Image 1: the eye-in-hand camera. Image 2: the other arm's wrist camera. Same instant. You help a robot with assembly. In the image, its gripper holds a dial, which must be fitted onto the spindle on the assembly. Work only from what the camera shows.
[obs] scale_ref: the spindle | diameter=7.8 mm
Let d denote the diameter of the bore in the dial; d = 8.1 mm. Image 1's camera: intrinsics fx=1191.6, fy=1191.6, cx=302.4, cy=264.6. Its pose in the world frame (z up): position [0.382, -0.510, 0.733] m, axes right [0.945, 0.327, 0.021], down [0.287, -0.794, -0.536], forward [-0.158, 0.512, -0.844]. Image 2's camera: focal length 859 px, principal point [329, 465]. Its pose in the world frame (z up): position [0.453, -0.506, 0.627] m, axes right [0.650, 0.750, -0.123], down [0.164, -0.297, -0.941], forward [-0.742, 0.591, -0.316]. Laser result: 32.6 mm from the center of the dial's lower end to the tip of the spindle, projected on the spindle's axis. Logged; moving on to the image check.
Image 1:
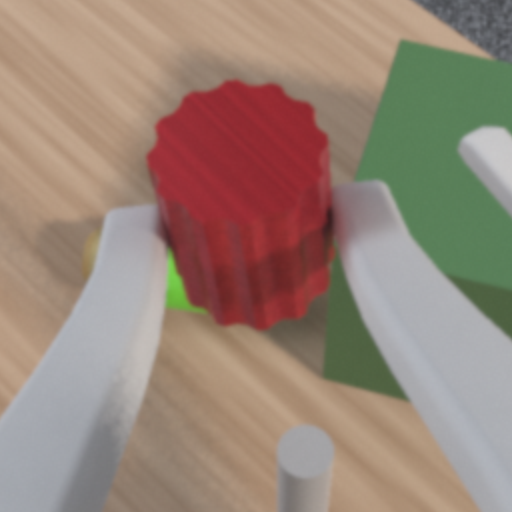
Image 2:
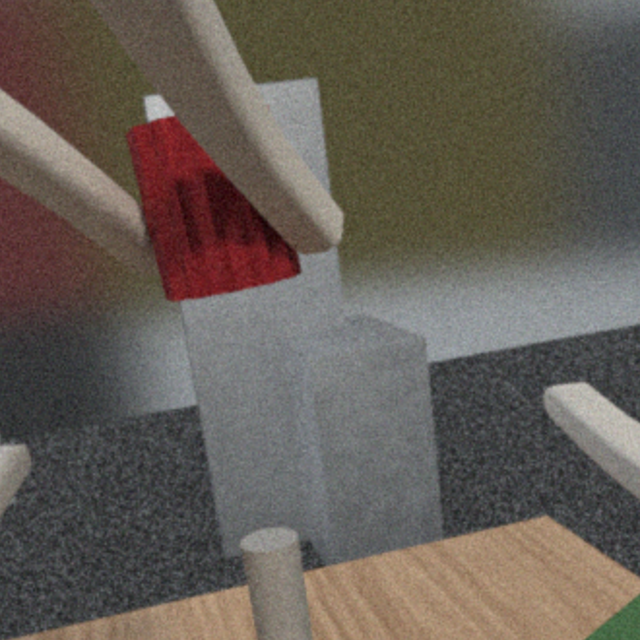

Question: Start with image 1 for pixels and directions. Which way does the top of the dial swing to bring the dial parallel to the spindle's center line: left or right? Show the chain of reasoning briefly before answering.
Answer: Bottom at [255, 261]
20 mm back along its center line: [239, 159]
If it were straight, that would be at [253, 157]
The difference has a component of 14.0 px left
At about 9.64 px/mm, that's 14.0 / 9.64 = 1.5 mm
Its top leans asin(1.5 / 20) = 4° that way, so its bottom points right
Answer: Right
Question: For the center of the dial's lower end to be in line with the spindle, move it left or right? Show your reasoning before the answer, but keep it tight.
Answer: Bottom at [255, 261], spindle at [305, 451]
Gap along the axis ≈ 32.6 mm
Pushed straight on, it lands at [258, 385]
Its miss has a component of 48.1 px left
Scale that way ≈ 7.2 px/mm
Offset = 48.1 / 7.2 = 6.7 mm
Answer: Right
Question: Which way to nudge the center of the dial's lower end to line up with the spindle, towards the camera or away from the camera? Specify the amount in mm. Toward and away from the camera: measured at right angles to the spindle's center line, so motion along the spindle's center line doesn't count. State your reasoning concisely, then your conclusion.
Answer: Image 1: bottom at [255, 261], spindle at [305, 451]
Image 2: bottom at [234, 286], spindle at [269, 539]
Let g be the gap along the axis, d the offset away from image 1's camera, and s the offset to the right in image 1
s ≈ -6.7 mm
In image 1 it looks 21.7 mm out along the axis: 0.4 g + 0.92 d + 0.05 s = 21.7
In image 2 it looks 34.7 mm out along the axis: 0.92 g + 0.31 d - 0.24 s = 34.7
Solving: g = 32.7 mm, d = 9.7 mm
Answer: 9.7 mm towards
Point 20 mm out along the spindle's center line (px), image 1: [309, 385]
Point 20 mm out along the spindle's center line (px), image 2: [246, 396]
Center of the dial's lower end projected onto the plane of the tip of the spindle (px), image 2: [269, 508]
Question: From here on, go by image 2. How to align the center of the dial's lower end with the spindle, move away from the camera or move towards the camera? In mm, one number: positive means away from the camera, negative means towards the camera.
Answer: -11.9
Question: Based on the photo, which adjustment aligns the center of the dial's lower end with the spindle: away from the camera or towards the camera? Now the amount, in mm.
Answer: 11.9 mm towards
